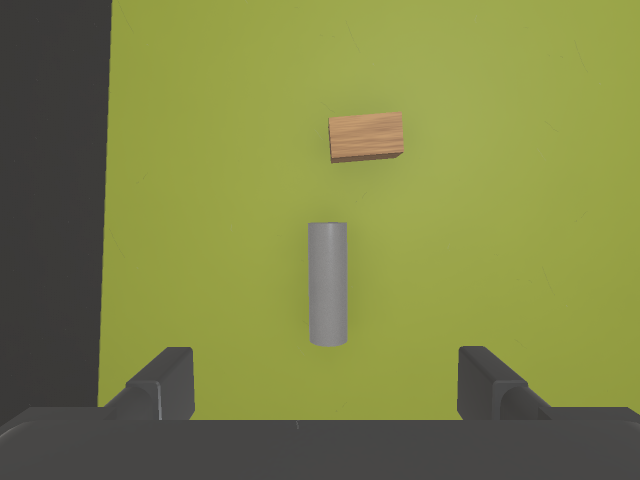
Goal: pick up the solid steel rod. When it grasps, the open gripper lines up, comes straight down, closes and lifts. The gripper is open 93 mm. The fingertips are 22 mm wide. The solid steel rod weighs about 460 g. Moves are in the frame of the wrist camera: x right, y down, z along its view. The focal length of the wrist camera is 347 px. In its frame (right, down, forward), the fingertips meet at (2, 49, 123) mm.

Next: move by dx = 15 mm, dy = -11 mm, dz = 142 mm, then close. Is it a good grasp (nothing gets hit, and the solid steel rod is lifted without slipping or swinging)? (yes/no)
yes
